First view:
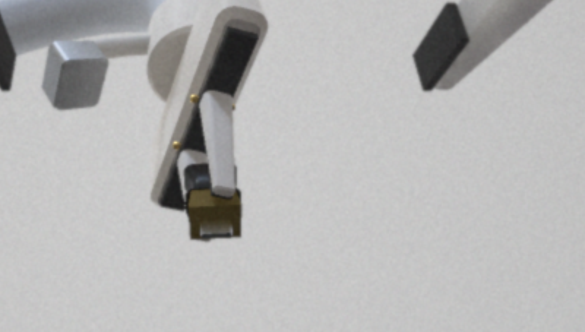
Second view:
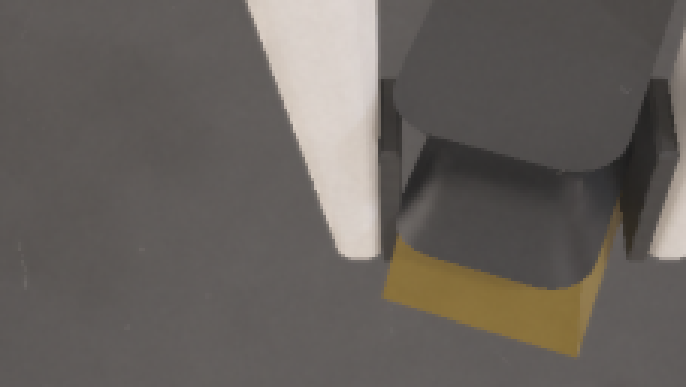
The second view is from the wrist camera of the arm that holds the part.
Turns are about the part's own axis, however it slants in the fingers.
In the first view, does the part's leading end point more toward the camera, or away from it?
toward
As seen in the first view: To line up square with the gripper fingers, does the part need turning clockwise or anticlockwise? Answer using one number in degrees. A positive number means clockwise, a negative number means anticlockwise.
+20
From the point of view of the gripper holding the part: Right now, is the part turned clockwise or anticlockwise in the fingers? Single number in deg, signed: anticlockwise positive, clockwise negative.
-20
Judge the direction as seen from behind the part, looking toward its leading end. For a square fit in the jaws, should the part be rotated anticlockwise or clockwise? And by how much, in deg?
20° anticlockwise
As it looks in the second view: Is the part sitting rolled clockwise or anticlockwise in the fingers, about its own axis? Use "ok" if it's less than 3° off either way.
clockwise
